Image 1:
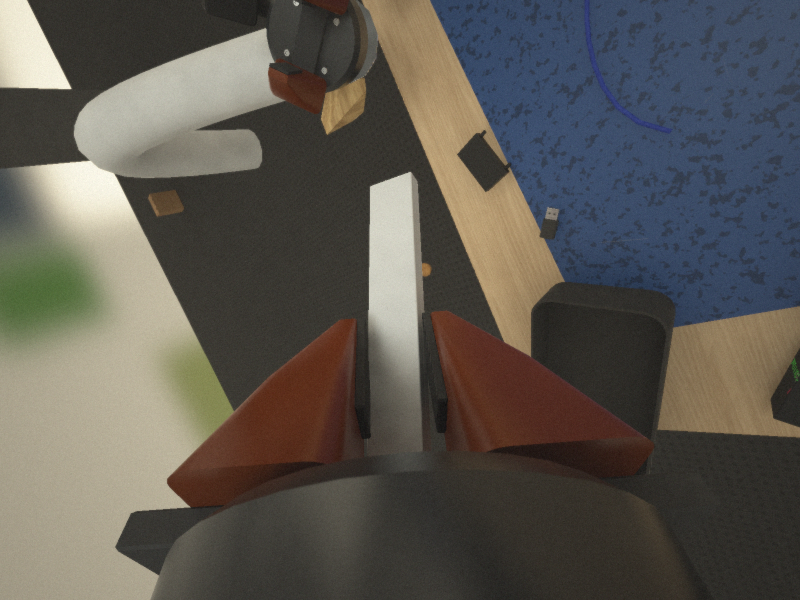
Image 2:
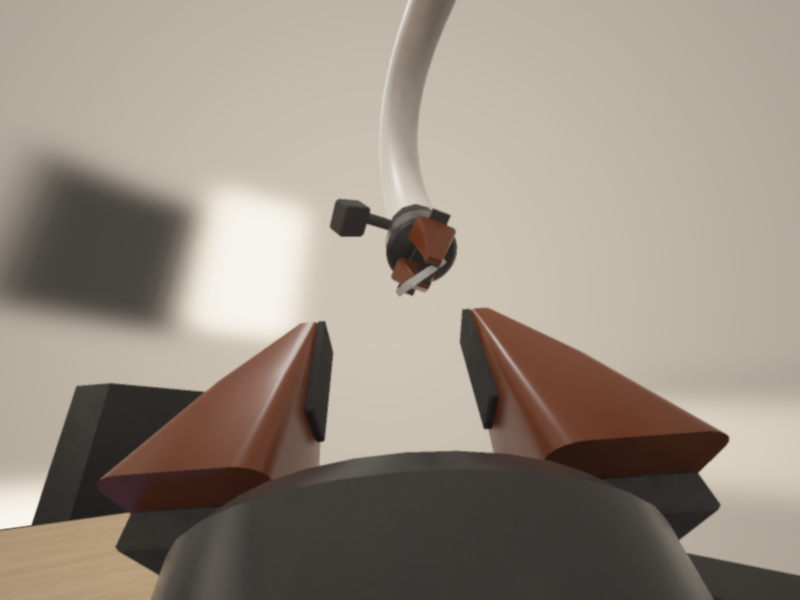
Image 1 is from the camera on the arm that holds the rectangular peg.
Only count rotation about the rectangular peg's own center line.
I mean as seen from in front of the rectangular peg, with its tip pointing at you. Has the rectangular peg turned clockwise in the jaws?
Yes
